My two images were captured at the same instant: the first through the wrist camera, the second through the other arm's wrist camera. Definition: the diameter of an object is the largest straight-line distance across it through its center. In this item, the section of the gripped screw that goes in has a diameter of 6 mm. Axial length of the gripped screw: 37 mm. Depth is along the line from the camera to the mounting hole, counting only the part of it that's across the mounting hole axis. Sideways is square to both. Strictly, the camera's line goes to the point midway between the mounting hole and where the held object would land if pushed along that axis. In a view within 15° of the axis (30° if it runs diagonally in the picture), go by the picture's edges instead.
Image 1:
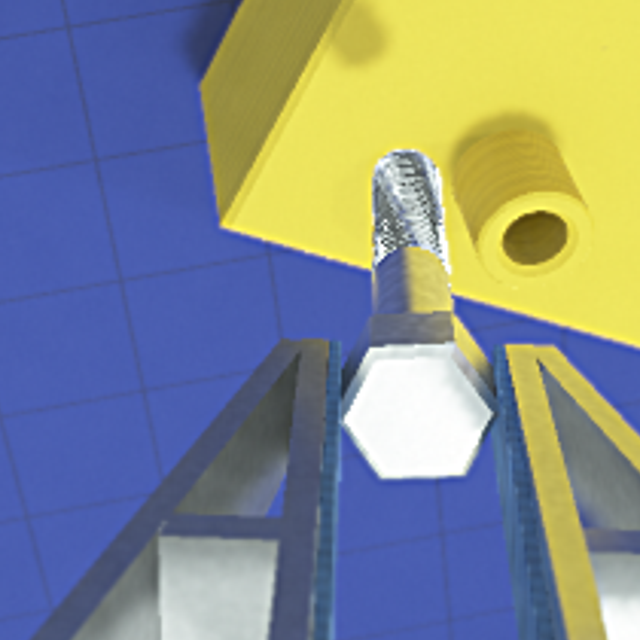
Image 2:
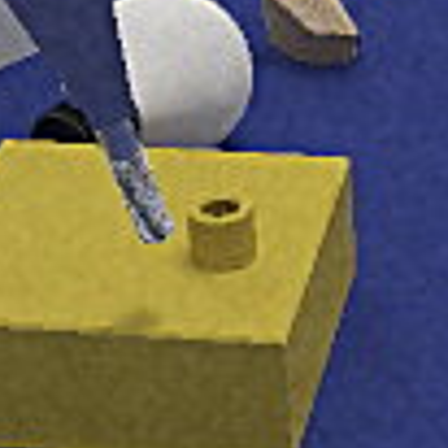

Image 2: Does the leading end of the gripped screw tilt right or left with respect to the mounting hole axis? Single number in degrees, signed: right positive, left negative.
11.9

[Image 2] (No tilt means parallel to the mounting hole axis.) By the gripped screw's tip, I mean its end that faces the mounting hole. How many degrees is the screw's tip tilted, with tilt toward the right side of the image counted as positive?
11.9°

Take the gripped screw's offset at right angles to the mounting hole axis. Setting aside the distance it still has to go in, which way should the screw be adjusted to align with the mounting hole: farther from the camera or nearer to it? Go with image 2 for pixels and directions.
Farther

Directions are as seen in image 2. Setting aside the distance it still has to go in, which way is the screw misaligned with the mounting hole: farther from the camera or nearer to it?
Nearer

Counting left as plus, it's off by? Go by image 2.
11.0 mm

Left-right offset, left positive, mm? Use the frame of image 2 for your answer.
11.0 mm

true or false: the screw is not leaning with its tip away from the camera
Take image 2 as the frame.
false

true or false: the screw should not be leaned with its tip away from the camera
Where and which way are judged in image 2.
true
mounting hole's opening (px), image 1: (537, 243)
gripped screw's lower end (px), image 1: (405, 177)
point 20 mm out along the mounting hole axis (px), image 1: (606, 398)
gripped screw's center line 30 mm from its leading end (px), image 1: (415, 358)
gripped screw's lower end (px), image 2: (156, 232)
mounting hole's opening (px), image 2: (219, 204)
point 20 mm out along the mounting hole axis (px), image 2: (211, 102)
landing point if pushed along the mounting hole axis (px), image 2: (159, 259)
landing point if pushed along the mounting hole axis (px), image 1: (393, 143)
